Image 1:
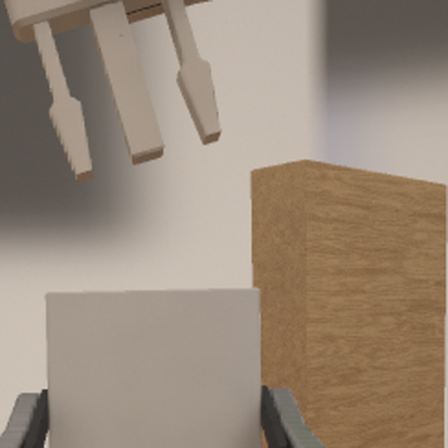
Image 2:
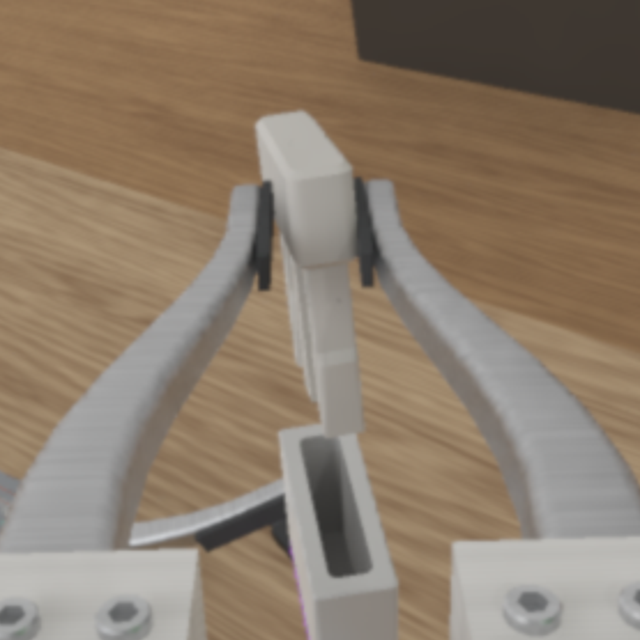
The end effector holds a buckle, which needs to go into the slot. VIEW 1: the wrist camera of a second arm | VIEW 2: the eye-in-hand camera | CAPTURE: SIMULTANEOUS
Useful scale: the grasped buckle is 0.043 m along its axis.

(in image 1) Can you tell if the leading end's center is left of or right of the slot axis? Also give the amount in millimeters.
0.3 mm left
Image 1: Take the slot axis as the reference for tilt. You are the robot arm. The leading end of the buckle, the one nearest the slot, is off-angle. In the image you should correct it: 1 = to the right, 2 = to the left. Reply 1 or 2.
2
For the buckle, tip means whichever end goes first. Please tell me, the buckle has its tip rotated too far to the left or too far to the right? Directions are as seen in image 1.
Too far to the right.
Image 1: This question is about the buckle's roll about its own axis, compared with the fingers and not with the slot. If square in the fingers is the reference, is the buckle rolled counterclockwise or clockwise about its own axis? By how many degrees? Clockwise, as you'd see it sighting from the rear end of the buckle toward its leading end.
9° counterclockwise
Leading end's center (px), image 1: [148, 157]
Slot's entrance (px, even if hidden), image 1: [152, 294]
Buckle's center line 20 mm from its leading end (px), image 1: [118, 53]
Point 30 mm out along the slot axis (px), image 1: [149, 133]
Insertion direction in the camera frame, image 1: [0.02, 1.00, 0.04]
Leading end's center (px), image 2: [328, 392]
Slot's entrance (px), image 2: [333, 500]
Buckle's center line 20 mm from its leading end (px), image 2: [314, 278]
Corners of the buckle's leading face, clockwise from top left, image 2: [295, 359], [330, 353], [365, 431], [325, 438]
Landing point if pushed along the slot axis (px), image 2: [334, 499]
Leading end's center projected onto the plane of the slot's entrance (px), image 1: [151, 294]
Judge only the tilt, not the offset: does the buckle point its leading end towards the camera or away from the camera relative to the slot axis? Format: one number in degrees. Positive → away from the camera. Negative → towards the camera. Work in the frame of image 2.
-15
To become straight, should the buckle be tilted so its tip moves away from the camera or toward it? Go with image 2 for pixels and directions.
It should be tilted so its tip moves away from the camera.
